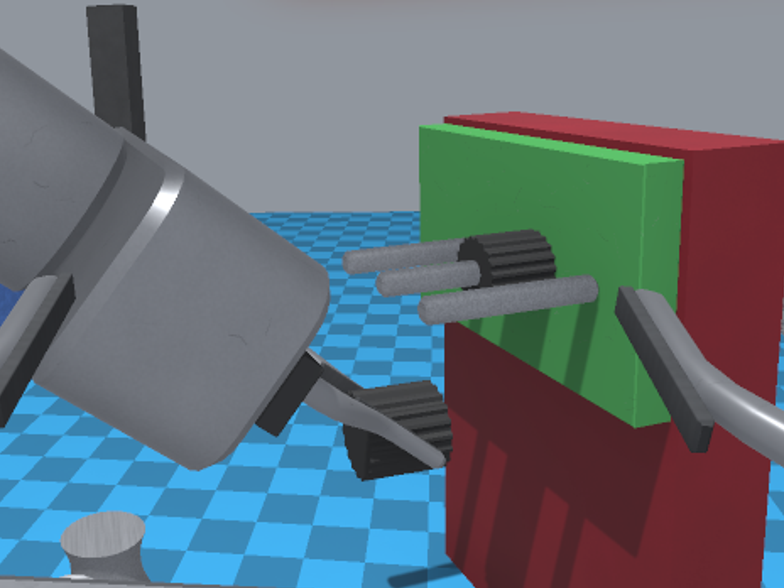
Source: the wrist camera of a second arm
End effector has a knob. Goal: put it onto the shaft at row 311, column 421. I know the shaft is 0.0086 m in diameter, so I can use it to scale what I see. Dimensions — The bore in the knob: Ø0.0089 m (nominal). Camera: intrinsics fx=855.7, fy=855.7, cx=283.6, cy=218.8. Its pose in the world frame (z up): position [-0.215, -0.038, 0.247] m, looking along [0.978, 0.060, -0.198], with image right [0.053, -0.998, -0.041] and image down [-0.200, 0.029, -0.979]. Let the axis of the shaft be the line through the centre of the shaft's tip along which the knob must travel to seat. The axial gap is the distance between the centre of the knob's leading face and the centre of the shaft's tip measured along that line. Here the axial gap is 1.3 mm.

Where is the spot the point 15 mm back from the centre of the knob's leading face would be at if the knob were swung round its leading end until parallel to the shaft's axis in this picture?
(386, 432)
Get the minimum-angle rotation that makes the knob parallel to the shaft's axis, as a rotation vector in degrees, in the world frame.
[0, 0, 2]
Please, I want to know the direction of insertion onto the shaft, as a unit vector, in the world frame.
[0.35, -0.94, 0.00]
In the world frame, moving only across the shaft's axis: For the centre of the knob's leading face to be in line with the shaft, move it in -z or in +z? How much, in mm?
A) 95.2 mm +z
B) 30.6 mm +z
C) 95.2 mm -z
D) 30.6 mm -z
B
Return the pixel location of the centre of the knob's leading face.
(434, 423)
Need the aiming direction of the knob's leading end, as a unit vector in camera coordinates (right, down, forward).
[0.97, -0.09, 0.24]
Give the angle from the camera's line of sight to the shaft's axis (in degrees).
65°
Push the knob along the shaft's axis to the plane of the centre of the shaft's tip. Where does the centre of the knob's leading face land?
(438, 422)
